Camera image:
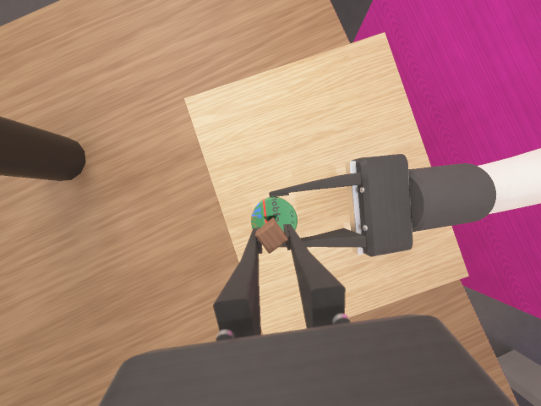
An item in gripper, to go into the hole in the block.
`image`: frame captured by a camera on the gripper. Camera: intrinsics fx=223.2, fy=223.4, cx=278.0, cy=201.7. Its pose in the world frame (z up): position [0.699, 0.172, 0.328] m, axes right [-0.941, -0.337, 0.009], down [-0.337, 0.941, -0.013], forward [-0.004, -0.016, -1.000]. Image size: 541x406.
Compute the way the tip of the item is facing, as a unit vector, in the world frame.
[0.07, -0.07, -1.00]
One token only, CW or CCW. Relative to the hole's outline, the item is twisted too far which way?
CCW
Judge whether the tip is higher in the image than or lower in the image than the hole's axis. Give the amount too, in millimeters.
0.1 mm higher
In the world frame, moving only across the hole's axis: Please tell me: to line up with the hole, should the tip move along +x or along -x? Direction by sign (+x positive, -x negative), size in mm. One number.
-0.5
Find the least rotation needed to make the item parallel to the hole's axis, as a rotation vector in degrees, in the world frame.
[0, 0, 0]
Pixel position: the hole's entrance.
(270, 219)
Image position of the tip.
(270, 224)
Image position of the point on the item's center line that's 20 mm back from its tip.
(271, 229)
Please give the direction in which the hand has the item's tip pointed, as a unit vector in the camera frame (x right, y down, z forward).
[-0.05, -0.07, 1.00]
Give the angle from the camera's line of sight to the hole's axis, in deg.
9
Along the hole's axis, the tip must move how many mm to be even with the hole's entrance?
Hard to tell from nearly end-on: roughly 5 to 24 mm. A look from the side would settle it.
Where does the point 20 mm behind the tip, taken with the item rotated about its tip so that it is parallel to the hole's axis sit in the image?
(271, 229)
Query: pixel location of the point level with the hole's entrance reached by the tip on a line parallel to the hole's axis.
(270, 219)
